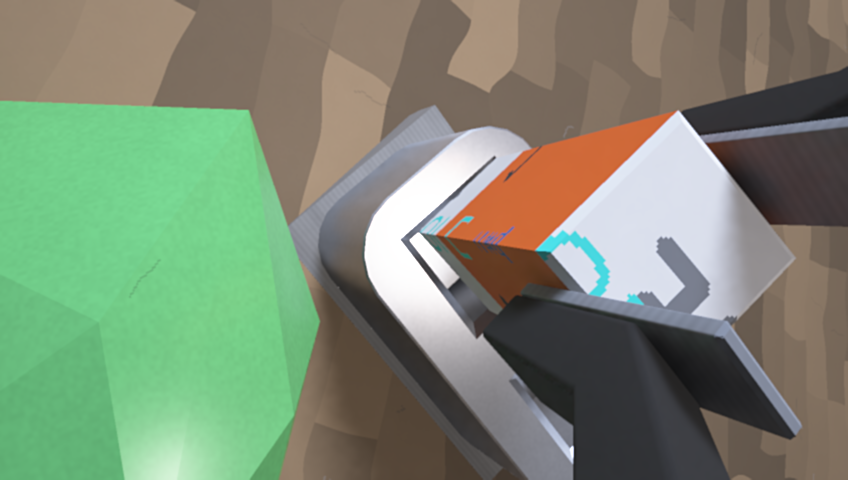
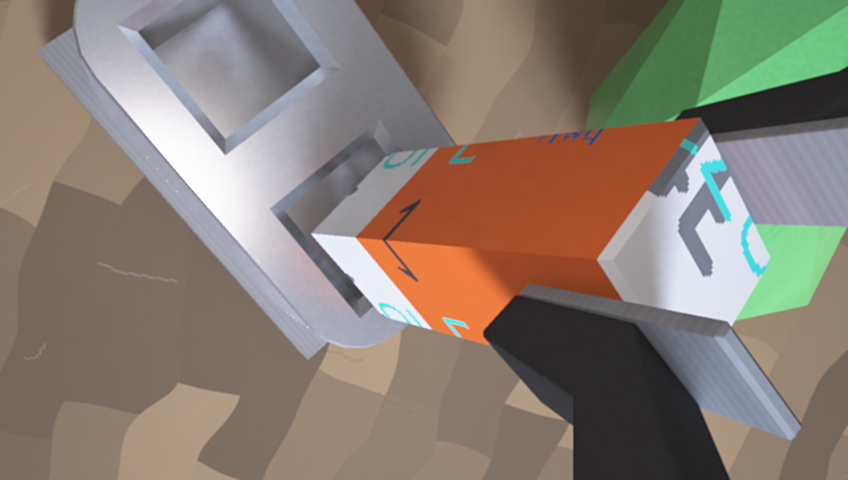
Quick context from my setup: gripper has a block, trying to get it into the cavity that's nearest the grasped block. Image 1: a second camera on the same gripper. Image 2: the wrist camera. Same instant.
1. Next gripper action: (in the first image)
Tilt the block's tail end 11° away from the viewer, pivoting on its tip. Turn it 4° clockwise, as seen from its tail end. Move the block 2 mm toward the bottom of the picture and 1 mm away from the viewer. Then push it straight in.
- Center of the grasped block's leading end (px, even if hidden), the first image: (491, 234)
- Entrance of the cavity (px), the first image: (485, 247)
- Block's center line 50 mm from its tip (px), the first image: (630, 250)
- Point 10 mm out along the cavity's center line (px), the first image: (513, 250)
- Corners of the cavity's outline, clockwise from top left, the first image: (414, 240), (493, 170), (550, 253), (478, 324)
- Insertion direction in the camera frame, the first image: [-0.38, -0.04, 0.92]
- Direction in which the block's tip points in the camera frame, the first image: [-0.19, -0.04, 0.98]
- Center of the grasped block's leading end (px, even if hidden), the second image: (383, 234)
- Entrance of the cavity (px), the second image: (369, 219)
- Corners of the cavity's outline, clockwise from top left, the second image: (286, 210), (377, 136), (444, 226), (361, 301)
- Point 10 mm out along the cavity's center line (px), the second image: (389, 220)
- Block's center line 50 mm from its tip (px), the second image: (627, 253)
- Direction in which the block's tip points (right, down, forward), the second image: [-0.56, -0.05, 0.83]
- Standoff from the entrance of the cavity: 4 mm
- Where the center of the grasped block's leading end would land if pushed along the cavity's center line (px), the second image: (375, 234)
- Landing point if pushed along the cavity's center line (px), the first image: (480, 233)
